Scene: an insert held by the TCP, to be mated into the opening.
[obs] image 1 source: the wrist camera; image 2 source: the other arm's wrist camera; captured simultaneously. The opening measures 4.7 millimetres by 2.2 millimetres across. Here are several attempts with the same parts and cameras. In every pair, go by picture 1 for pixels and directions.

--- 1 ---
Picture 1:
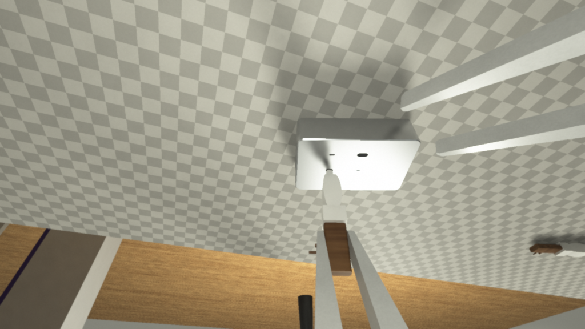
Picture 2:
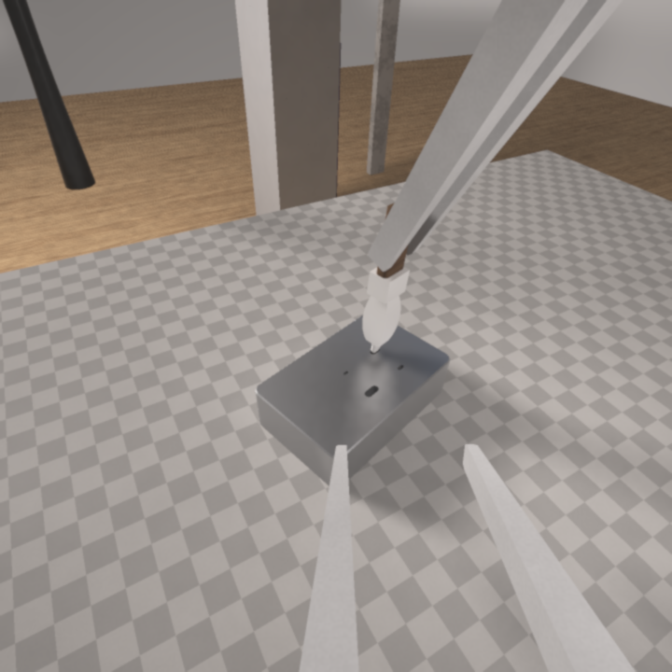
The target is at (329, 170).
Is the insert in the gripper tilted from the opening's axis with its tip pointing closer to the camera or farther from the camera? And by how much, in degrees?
farther, 2.6 degrees
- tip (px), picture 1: (329, 170)
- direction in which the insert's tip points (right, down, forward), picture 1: [0.03, -0.70, 0.71]

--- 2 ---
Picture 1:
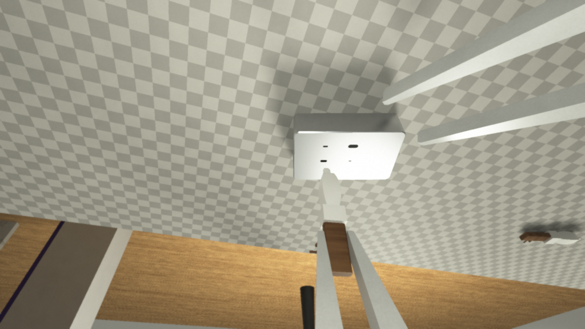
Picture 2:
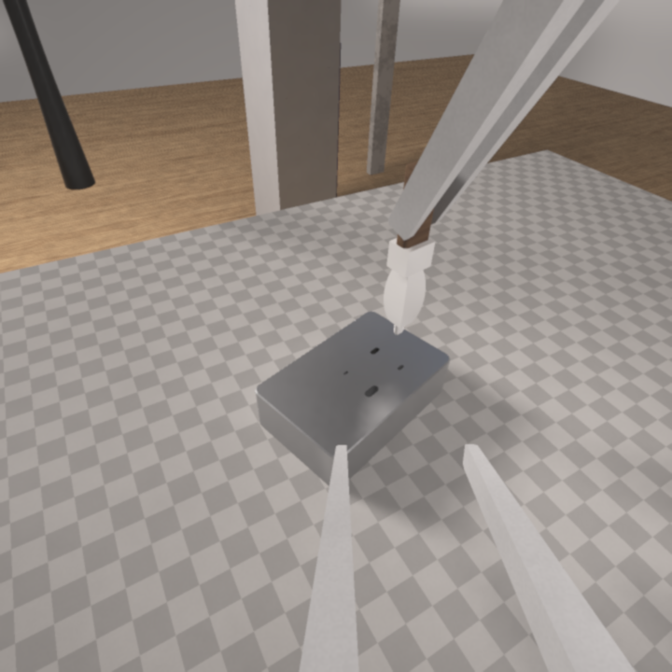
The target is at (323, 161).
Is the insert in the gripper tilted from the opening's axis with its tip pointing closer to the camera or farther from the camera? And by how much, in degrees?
0.0 degrees
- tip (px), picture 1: (326, 168)
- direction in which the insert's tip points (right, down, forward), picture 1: [-0.01, -0.73, 0.69]

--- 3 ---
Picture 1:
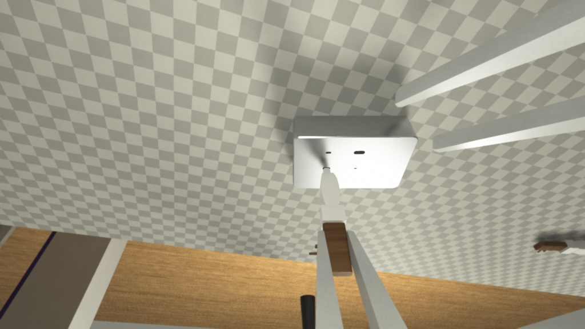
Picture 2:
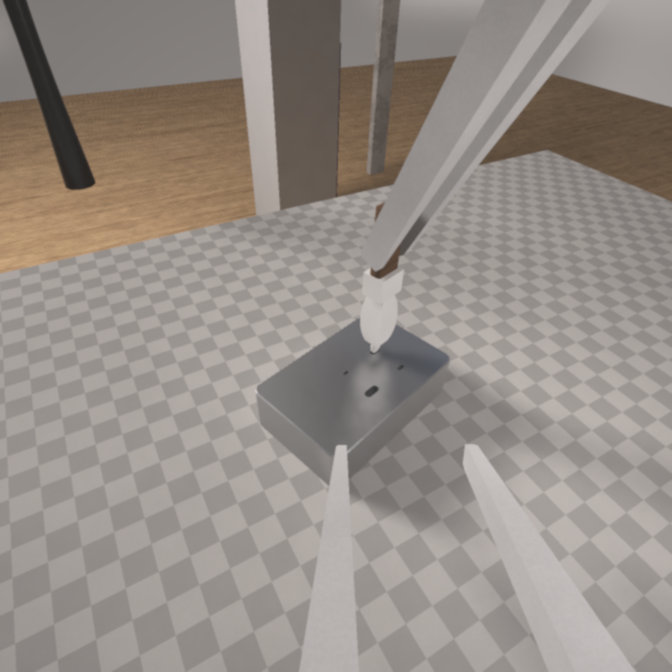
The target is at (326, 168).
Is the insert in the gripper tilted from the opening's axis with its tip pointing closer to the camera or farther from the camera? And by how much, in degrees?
0.0 degrees
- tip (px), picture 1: (326, 168)
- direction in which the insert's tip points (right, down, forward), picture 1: [-0.01, -0.72, 0.69]
